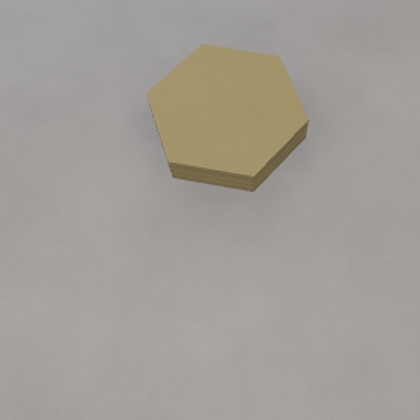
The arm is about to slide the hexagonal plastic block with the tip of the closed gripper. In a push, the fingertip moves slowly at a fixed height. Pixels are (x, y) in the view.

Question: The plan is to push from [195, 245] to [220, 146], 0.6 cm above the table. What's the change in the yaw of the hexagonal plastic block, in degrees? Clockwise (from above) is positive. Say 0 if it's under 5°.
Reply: 0
